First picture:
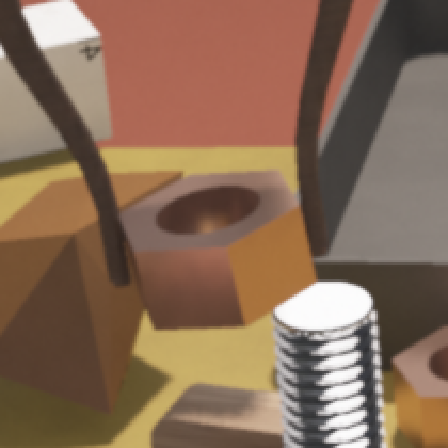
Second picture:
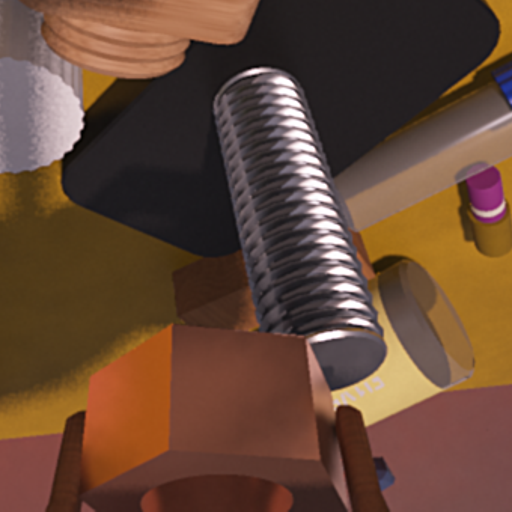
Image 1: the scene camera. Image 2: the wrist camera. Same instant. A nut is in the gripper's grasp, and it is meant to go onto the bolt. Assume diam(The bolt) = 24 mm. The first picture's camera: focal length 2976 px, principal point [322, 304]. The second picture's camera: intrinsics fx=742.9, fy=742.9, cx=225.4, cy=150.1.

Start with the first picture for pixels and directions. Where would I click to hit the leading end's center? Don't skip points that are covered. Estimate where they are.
[226, 288]

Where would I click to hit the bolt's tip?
[322, 305]

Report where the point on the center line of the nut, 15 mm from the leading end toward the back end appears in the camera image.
[212, 230]

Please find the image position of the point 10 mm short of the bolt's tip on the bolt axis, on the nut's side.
[319, 266]

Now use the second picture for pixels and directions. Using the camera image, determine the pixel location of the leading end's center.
[215, 385]

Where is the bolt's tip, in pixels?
[329, 366]

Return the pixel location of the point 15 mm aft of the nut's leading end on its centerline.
[216, 470]

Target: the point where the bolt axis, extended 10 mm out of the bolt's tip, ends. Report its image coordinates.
[343, 417]

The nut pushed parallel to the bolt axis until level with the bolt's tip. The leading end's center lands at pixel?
[212, 371]

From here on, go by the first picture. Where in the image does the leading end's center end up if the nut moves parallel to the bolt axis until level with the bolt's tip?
[227, 299]

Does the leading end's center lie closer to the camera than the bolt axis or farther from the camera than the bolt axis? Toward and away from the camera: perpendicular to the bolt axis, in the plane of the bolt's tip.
farther

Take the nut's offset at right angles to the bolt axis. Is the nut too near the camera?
No

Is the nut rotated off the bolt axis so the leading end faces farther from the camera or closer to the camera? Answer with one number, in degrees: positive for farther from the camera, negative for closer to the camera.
-1

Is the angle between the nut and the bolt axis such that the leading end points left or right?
right

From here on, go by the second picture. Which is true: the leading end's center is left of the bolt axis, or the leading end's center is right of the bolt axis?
left
